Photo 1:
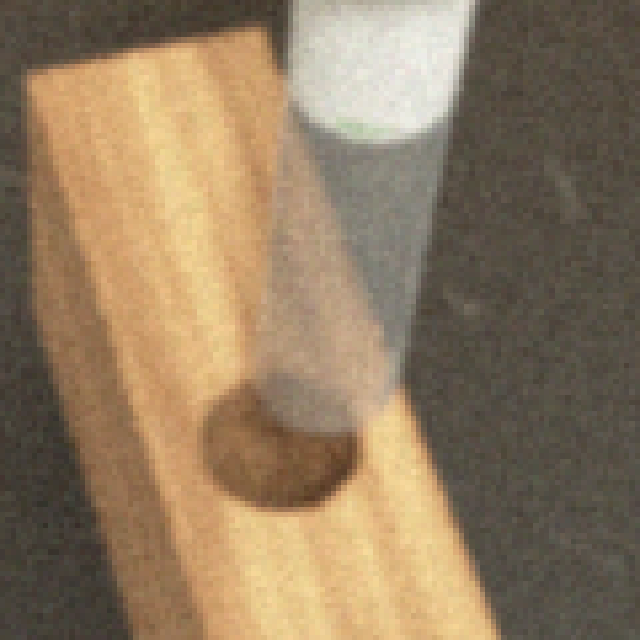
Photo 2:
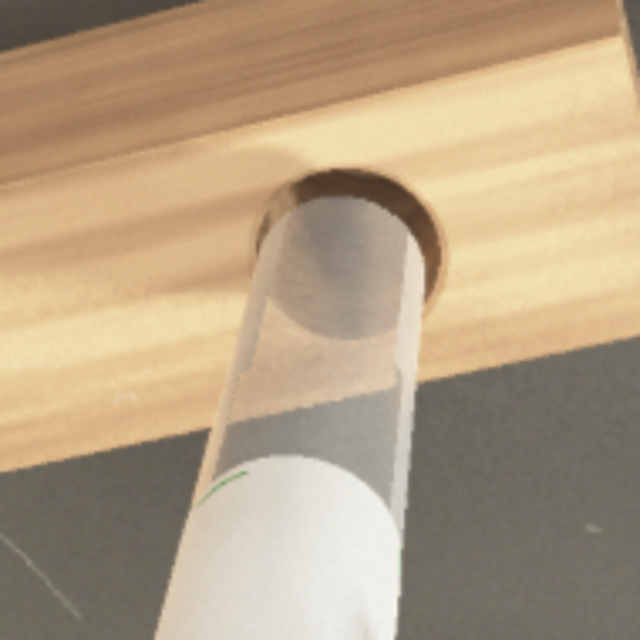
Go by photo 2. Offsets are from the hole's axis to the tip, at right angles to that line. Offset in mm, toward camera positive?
4.5 mm
